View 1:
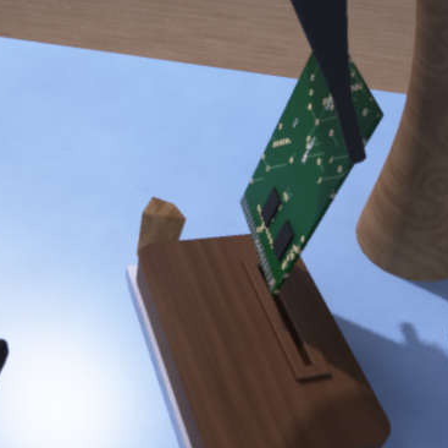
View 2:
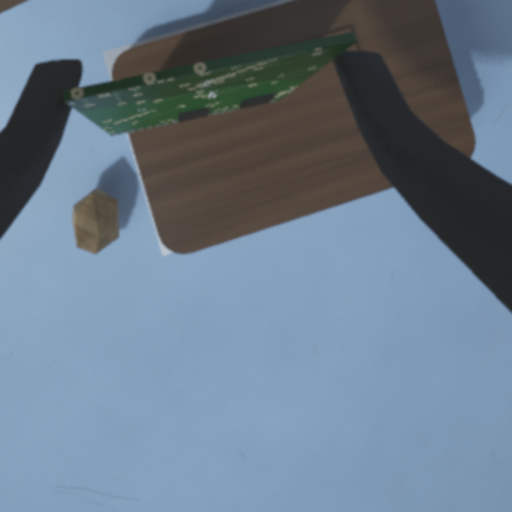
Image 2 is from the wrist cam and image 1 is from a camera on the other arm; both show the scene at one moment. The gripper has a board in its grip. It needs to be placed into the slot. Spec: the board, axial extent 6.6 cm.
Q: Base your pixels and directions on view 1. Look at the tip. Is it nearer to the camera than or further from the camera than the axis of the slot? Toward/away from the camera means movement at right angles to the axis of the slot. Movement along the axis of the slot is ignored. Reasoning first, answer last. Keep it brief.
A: Tip at [256, 246], slot at [284, 311]
Gap along the axis ≈ 9.3 mm
Pushed straight in, it lands at [251, 267]
Its miss has a component of 32.5 px further from the camera
Scale that way ≈ 2.18 px/mm
Offset = 32.5 / 2.18 = 14.9 mm
Final answer: further

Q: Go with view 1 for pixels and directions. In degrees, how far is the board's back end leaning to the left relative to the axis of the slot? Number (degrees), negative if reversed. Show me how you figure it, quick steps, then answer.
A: Tip at [256, 246]
50 mm back along its center line: [326, 115]
If it were straight, that would be at [293, 108]
The difference has a component of 33.2 px to the right
At about 3.74 px/mm, that's 33.2 / 3.74 = 8.9 mm
Its back end leans asin(8.9 / 50) = 10° that way, so its tip points to the left
Final answer: -10

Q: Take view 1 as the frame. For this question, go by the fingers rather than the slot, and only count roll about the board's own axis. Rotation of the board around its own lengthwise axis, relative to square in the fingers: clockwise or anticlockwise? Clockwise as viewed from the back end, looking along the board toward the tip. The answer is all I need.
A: anticlockwise

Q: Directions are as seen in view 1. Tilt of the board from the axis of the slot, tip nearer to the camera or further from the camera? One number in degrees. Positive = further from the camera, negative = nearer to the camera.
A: -3

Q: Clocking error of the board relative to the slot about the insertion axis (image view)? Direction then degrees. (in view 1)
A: CW 5 deg

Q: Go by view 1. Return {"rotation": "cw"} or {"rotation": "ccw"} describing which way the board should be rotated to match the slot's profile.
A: {"rotation": "ccw"}

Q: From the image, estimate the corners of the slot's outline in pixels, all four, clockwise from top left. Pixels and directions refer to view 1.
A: [258, 265], [265, 264], [313, 363], [306, 364]

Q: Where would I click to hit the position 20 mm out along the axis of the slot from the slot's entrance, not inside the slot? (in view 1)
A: [299, 265]

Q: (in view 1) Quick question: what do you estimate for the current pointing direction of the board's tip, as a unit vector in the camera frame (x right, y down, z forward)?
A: [-0.37, 0.63, 0.68]

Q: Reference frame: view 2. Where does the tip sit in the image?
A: [196, 114]

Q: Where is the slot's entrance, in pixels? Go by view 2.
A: [265, 74]

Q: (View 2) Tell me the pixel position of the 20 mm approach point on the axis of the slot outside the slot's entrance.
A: [279, 75]

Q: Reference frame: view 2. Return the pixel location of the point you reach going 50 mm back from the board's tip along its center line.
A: [207, 82]

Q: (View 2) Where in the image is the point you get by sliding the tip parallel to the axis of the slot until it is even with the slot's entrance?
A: [194, 111]

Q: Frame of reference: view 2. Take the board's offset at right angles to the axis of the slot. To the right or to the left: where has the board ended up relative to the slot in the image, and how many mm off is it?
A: To the left, 18.2 mm

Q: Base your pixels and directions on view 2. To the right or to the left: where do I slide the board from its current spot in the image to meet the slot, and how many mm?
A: To the right, 18.2 mm
